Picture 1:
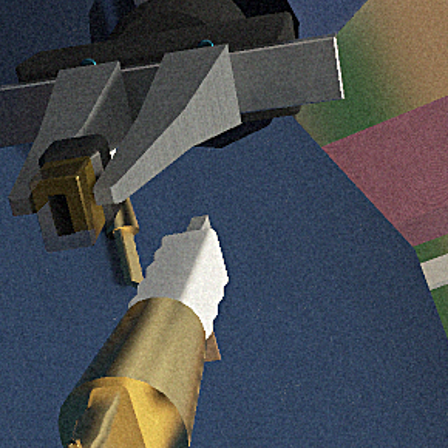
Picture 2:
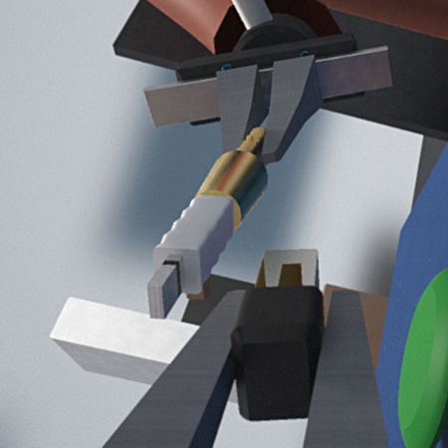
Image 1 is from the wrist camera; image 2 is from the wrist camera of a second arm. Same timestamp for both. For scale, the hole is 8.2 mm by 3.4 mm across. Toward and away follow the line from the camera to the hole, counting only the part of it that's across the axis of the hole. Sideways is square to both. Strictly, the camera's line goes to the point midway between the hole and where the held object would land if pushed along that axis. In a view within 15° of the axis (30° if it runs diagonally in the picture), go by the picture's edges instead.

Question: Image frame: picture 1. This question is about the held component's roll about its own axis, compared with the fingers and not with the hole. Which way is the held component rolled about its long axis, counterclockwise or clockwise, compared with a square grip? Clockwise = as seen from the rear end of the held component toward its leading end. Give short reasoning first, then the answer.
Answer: Across its leading end, its midline runs from [197, 236] to [212, 233]
Square in the fingers, that would run from [197, 234] to [213, 235]
So it's rolled about 12° counterclockwise
Final answer: counterclockwise
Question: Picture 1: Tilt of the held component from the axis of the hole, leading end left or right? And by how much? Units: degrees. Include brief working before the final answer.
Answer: Leading end at [205, 234]
50 mm back along its center line: [144, 383]
If it were straight, that would be at [176, 377]
The difference has a component of 26.8 px left
At about 7.64 px/mm, that's 26.8 / 7.64 = 3.5 mm
Its rear end leans asin(3.5 / 50) = 4° that way, so its leading end points right
Final answer: right, 4°
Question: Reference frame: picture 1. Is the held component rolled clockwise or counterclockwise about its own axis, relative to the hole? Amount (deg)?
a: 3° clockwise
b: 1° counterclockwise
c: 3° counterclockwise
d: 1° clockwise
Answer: c
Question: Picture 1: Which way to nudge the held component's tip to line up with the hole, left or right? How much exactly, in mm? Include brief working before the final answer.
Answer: Leading end at [205, 234], hole at [61, 215]
Gap along the axis ≈ 4.8 mm
Pushed straight in, it lands at [207, 225]
Its miss has a component of 138.8 px right
Scale that way ≈ 5.39 px/mm
Offset = 138.8 / 5.39 = 25.8 mm
Final answer: left, 25.8 mm
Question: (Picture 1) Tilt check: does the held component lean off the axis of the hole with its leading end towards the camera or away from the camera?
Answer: towards
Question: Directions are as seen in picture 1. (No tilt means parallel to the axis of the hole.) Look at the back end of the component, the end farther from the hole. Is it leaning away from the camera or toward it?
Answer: Away
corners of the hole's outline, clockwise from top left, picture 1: [47, 196], [64, 193], [75, 233], [57, 236]
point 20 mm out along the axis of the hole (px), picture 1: [34, 257]
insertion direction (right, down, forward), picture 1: [0.05, -0.34, 0.94]
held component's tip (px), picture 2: [155, 302]
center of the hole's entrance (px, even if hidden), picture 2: [293, 283]
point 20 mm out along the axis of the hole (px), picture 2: [301, 230]
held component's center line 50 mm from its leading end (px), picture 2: [229, 193]
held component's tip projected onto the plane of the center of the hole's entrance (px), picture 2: [147, 318]
